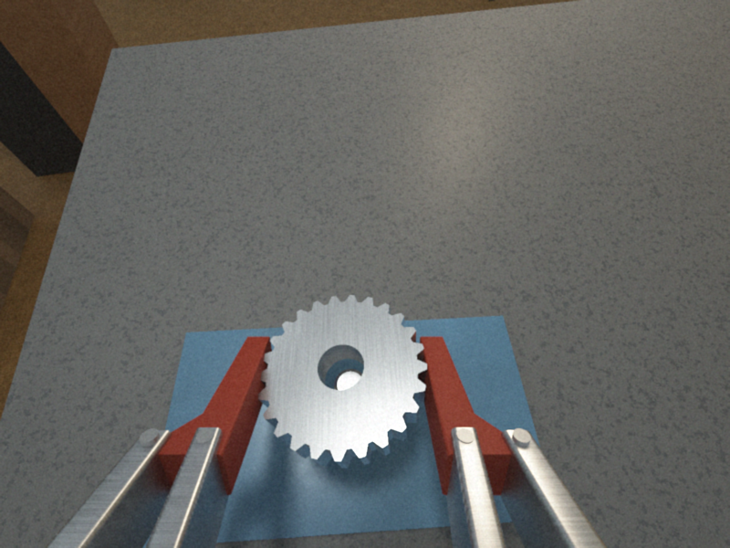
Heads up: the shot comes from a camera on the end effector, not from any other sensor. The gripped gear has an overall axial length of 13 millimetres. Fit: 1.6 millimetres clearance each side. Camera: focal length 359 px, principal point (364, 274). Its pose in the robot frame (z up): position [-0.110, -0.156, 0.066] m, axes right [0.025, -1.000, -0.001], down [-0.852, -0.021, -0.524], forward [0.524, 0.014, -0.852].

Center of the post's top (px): (350, 384)
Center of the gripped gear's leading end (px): (346, 379)
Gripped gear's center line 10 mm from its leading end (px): (342, 369)
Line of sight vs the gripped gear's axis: 23°
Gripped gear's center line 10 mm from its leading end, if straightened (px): (345, 371)
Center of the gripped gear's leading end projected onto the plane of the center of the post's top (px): (347, 386)

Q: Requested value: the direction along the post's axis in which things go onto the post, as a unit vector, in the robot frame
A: [0.00, 0.00, -1.00]

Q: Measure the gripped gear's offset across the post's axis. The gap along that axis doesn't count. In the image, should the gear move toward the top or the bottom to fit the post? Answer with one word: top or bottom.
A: top

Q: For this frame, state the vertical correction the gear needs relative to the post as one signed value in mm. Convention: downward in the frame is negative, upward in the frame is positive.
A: +1.0 mm

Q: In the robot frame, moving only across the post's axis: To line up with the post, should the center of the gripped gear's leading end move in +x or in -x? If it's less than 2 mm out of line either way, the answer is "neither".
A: neither

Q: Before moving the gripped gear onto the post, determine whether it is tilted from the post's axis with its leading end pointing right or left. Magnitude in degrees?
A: Right, 7°

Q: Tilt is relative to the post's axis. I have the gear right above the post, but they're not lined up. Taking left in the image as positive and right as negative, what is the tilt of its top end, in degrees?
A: 7°

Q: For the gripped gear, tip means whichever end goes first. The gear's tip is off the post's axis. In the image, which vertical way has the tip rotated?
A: Down

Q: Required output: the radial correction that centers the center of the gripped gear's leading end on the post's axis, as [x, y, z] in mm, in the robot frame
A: [1.1, -1.0, 0.0]

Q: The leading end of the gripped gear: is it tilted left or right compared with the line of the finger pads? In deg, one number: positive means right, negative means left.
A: 7

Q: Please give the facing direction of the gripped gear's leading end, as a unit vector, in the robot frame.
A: [-0.09, -0.12, -0.99]
